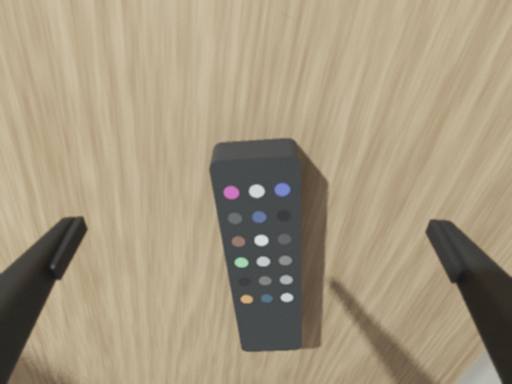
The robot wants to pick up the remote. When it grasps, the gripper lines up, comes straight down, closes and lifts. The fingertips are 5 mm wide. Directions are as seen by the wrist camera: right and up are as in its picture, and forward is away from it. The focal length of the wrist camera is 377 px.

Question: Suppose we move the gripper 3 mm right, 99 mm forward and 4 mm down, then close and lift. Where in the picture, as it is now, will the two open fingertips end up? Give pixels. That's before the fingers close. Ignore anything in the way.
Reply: (179, 215) and (346, 216)

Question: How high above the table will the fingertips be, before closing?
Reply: 10 mm

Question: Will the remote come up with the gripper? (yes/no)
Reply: yes

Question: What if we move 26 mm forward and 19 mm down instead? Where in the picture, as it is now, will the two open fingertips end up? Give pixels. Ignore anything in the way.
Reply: (122, 275) and (389, 277)

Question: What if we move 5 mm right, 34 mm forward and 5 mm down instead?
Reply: (145, 229) and (395, 231)

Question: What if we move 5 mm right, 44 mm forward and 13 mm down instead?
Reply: (153, 246) and (385, 248)

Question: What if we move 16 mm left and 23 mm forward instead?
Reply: (67, 216) and (342, 218)
